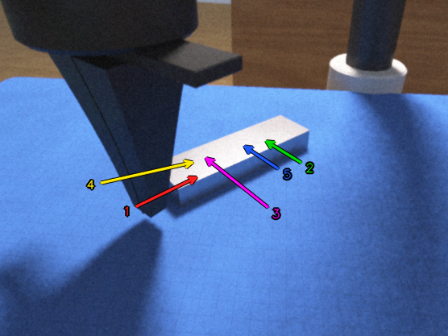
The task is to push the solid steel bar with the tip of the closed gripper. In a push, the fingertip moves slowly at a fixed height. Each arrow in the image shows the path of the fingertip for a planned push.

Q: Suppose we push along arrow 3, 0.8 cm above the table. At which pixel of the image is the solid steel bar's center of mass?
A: (238, 154)

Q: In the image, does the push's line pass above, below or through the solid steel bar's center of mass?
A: Below it

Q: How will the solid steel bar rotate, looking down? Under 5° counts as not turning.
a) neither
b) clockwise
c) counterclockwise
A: b
